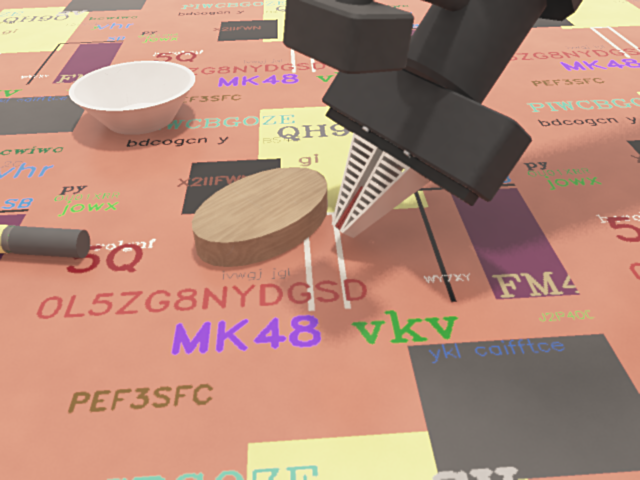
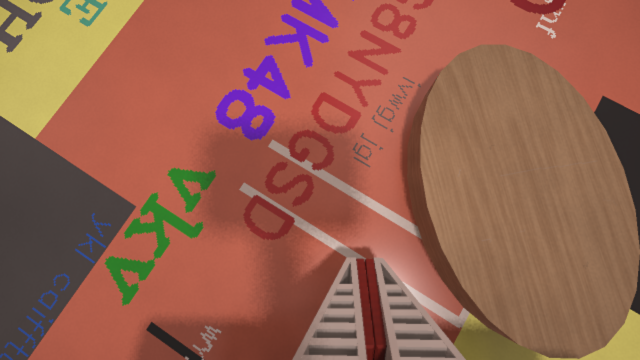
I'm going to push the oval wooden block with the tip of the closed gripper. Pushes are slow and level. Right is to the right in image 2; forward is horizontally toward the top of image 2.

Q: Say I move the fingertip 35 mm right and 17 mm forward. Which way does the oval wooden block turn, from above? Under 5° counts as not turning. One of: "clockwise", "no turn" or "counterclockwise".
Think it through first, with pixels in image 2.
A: The push goes from (363, 270) to (478, 211).
In image 2, it goes mostly right.
The center of mass is at (509, 191). Projected to the push's height, it's at (516, 190).
The push's line passes through the center of mass.
Pushing right, through the center of mass, slides it with almost no turn.
Answer: no turn
